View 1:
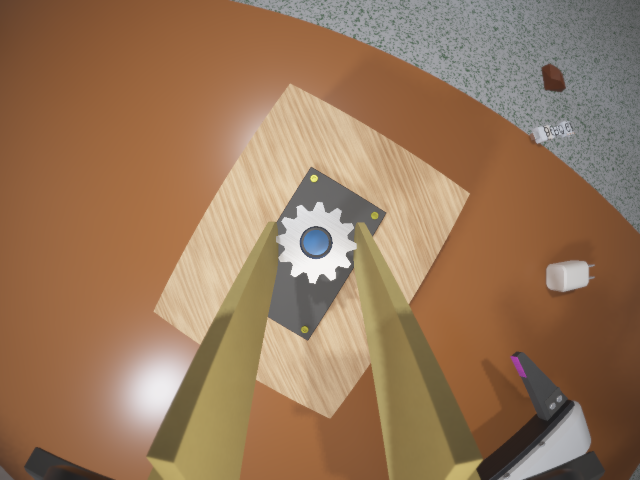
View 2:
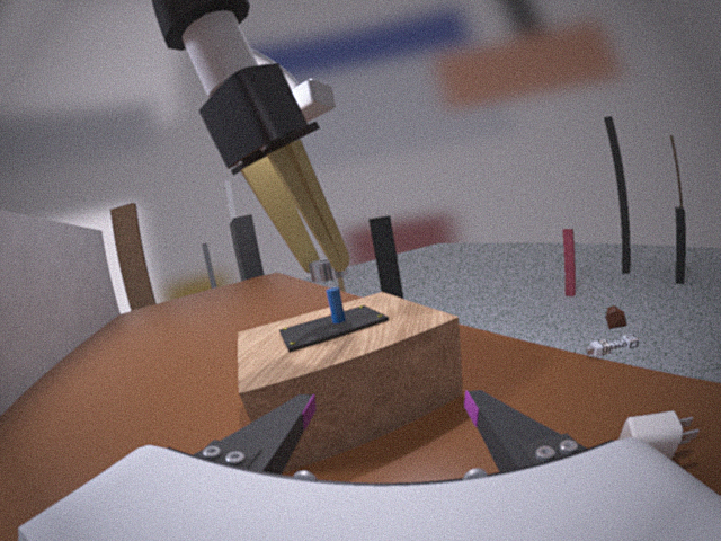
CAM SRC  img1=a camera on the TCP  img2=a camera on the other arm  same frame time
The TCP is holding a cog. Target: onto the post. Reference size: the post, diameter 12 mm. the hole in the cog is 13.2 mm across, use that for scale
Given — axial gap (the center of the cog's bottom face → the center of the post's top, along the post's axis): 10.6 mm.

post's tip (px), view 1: (316, 242)
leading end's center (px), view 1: (316, 242)
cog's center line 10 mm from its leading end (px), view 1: (316, 242)
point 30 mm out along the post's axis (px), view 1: (316, 242)
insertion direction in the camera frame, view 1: [-0.01, 0.00, 1.00]
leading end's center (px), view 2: (330, 277)
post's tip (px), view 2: (332, 289)
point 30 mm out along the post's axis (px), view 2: (325, 255)
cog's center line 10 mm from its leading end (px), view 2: (327, 266)
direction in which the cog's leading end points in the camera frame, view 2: [0.18, 0.97, 0.17]
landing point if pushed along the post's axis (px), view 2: (332, 289)
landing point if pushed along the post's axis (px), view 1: (316, 242)
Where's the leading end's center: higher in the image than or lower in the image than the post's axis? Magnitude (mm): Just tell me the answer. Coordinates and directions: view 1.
0.0 mm
